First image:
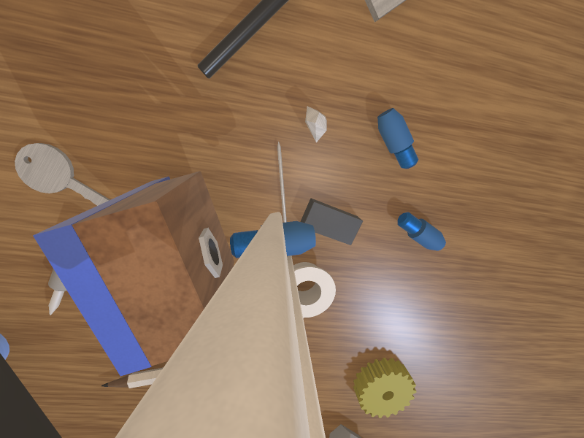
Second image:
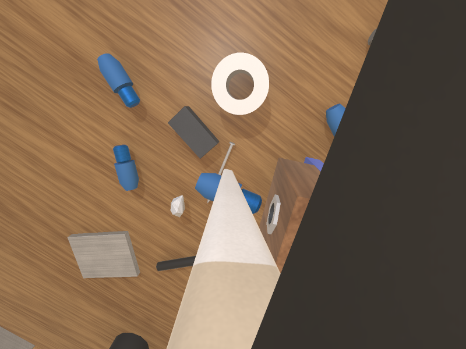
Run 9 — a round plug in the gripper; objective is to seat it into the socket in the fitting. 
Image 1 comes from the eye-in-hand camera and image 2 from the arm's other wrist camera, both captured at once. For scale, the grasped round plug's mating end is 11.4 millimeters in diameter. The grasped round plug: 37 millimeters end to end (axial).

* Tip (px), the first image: (231, 246)
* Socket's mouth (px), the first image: (213, 251)
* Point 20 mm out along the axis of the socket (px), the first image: (258, 238)
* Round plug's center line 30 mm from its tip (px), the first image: (297, 237)
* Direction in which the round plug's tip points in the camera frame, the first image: [-0.99, 0.12, -0.11]
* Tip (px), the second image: (259, 205)
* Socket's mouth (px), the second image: (271, 213)
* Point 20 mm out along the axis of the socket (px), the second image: (236, 205)
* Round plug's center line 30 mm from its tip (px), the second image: (210, 185)
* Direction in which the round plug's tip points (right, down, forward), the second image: [0.92, 0.39, 0.02]
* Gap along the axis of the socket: 7.1 mm
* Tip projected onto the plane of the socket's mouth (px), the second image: (271, 208)
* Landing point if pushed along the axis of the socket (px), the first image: (216, 250)
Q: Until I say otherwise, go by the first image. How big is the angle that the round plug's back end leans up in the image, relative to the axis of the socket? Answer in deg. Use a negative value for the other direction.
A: -9
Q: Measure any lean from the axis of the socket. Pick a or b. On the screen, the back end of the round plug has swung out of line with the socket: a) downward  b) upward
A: a
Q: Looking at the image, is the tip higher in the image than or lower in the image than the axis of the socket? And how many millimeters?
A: Higher, 0.2 mm
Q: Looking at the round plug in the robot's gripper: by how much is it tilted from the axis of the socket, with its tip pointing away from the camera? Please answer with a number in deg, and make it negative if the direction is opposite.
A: -5
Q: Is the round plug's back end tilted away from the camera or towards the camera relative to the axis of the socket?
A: Away
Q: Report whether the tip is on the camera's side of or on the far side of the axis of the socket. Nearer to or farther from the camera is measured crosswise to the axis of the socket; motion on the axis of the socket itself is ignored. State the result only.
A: Far side
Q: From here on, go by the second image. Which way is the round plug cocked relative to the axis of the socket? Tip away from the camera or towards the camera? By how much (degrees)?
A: Away, 4 degrees
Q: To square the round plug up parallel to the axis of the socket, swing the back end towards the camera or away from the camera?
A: Away
